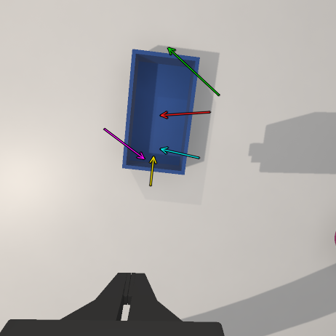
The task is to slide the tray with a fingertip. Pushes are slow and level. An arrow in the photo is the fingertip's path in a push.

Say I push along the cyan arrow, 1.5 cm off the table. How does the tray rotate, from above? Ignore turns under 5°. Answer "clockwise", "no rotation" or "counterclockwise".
clockwise
